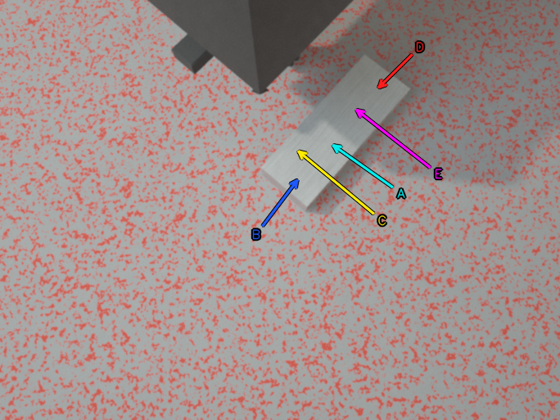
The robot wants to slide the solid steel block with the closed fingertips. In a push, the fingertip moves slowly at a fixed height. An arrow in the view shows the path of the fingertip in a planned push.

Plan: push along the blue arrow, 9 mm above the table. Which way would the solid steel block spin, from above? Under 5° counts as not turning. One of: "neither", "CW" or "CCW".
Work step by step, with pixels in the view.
The push goes from (262, 225) to (297, 180).
In the view, it goes mostly up.
The center of mass is at (335, 132).
The push's line passes through the center of mass.
Pushing up, through the center of mass, slides it with almost no turn.
Answer: neither
